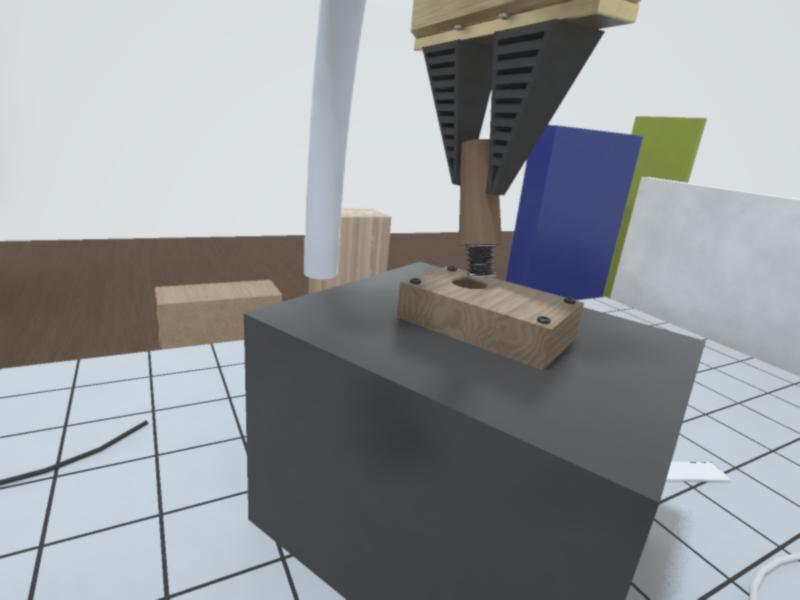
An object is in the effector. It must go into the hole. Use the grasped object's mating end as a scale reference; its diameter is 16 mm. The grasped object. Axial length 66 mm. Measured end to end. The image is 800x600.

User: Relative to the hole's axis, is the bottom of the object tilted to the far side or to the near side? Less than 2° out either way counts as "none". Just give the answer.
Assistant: near side
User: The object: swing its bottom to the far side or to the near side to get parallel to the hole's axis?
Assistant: far side
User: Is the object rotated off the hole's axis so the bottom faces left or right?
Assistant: right
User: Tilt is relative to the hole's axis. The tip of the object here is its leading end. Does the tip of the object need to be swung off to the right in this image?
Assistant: No.
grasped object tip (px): (480,277)
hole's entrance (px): (469,283)
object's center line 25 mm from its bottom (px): (479,227)
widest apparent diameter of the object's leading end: 29 px
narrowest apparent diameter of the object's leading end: 1 px
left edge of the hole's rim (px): (452,280)
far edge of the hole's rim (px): (469,278)
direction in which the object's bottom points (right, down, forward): [0.02, 1.00, 0.08]
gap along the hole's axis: 4.3 mm
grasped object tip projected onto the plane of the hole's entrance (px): (479,285)
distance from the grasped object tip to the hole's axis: 5.3 mm
